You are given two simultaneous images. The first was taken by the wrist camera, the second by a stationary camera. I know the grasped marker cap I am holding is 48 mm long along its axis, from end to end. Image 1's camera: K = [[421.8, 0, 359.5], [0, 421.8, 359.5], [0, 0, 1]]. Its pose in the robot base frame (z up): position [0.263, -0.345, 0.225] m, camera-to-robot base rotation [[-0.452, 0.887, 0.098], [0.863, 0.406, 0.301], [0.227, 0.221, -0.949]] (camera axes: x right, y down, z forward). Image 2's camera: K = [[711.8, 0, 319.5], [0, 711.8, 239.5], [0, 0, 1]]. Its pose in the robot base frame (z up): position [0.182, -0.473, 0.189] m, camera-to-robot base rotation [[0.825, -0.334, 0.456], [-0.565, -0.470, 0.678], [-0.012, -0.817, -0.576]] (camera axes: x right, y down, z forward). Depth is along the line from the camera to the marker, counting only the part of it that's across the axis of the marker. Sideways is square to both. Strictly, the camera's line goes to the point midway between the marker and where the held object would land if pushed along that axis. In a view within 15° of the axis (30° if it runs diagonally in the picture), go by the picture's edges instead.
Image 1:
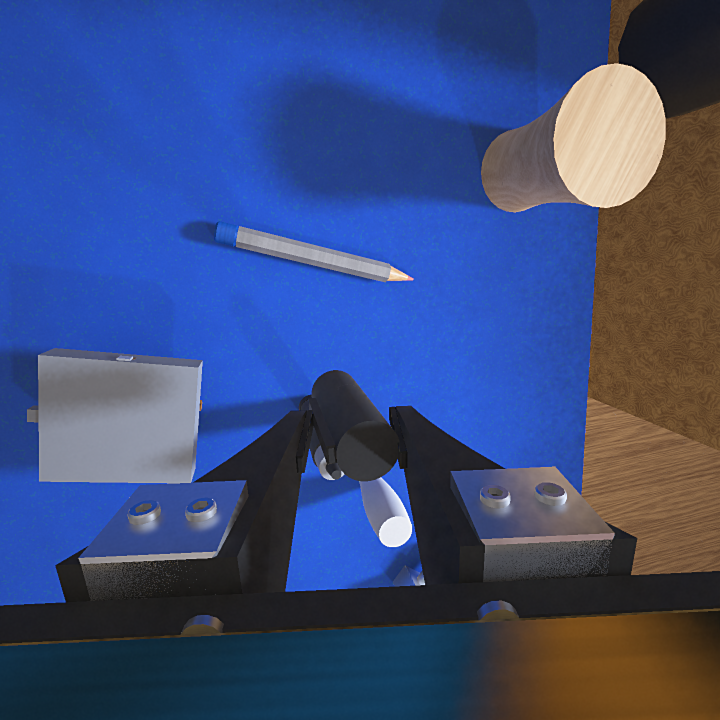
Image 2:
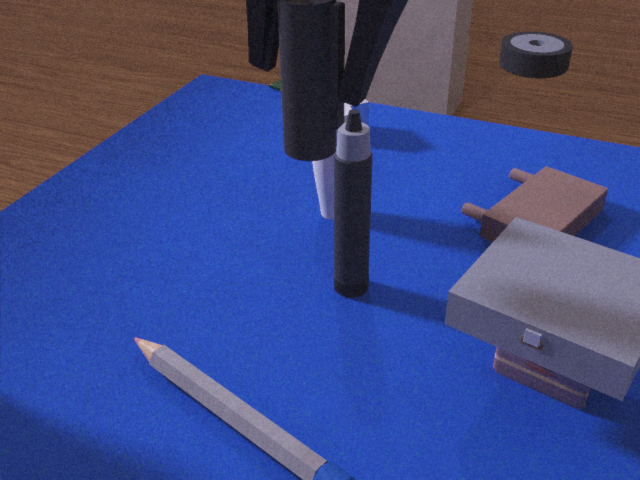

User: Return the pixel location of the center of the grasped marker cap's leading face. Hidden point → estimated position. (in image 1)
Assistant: (334, 392)

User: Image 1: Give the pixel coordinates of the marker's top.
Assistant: (336, 475)

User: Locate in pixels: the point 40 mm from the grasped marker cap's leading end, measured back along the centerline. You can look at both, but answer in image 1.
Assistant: (361, 438)

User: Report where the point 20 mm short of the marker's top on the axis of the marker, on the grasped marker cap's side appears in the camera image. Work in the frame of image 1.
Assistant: (346, 503)

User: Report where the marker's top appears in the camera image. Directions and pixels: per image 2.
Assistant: (354, 111)

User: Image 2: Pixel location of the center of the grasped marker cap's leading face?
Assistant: (310, 149)

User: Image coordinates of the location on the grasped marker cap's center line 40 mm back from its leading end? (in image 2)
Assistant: (307, 25)

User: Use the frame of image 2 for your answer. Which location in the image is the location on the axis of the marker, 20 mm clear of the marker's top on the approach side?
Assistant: (355, 56)

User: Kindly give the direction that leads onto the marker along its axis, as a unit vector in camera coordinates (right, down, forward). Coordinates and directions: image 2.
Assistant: [0.01, 0.82, 0.58]

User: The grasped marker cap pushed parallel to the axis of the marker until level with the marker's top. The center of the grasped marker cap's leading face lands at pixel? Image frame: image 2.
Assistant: (310, 151)

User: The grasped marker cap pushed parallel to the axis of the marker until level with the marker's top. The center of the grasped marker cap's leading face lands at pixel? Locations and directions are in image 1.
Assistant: (334, 391)

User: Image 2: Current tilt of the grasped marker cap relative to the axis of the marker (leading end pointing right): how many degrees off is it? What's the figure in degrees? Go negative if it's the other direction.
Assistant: 0

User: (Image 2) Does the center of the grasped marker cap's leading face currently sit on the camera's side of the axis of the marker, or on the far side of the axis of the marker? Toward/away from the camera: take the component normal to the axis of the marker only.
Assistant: camera's side

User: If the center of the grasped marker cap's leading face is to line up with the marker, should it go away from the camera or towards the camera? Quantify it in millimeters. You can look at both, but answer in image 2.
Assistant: away, 29.7 mm
